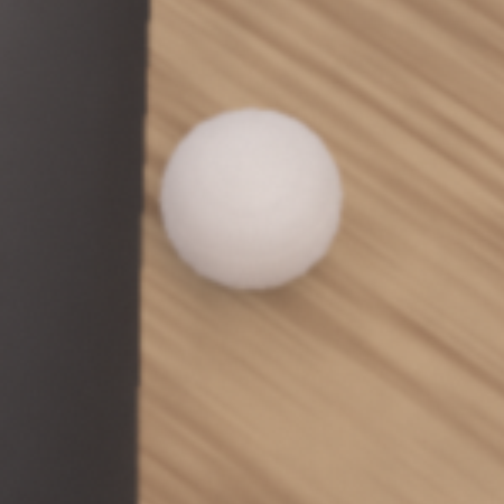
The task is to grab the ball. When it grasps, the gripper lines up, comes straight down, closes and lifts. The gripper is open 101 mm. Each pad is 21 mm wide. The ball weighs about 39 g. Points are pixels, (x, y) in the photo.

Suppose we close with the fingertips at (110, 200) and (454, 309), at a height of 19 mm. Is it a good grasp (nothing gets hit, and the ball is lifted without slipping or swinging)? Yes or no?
Yes
